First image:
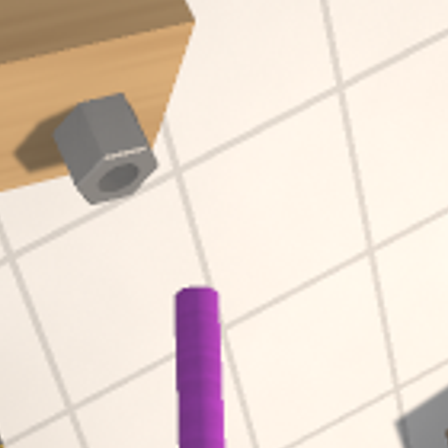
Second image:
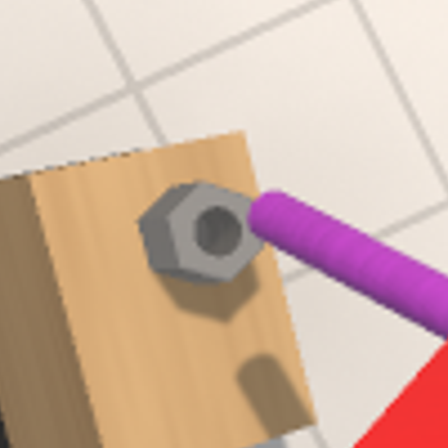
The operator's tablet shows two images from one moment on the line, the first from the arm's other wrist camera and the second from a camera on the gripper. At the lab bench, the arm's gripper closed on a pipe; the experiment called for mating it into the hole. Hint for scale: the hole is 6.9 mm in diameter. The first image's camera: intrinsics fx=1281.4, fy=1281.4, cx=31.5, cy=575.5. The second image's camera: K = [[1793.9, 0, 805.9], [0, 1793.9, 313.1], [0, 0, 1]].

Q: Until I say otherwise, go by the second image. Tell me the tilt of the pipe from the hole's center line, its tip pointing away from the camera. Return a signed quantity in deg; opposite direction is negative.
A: -4

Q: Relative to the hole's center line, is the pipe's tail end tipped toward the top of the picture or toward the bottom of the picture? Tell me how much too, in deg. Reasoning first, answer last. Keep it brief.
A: Tip at [271, 215]
30 mm back along its center line: [412, 289]
If it were straight, that would be at [391, 200]
The difference has a component of 91.4 px toward the bottom of the picture
At about 8.77 px/mm, that's 91.4 / 8.77 = 10.4 mm
Its tail end leans asin(10.4 / 30) = 20° that way, so its tip points toward the top of the picture
Answer: 20 degrees down

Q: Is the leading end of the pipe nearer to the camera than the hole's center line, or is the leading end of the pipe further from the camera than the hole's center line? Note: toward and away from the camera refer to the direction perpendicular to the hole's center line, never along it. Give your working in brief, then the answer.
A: The second image: tip at [271, 215], hole at [218, 231]
The first image: tip at [196, 297], hole at [118, 178]
Let g be the gap along the axis, d the offset away from the second image's camera, and s the offset downward in the second image
s ≈ -1.3 mm
In the second image it looks 6.6 mm out along the axis: 0.42 g + 0.91 d + 0.01 s = 6.6
In the first image it looks 20.4 mm out along the axis: 0.87 g + 0.42 d - 0.25 s = 20.4
Solving: g = 25.2 mm, d = -4.4 mm
Answer: Nearer
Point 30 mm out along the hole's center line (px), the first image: [191, 341]
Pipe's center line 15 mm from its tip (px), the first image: [199, 389]
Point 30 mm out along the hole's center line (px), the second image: [322, 220]
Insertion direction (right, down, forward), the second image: [-0.68, 0.02, 0.74]
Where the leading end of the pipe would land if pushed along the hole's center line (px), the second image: [187, 225]
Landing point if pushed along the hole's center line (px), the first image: [133, 159]
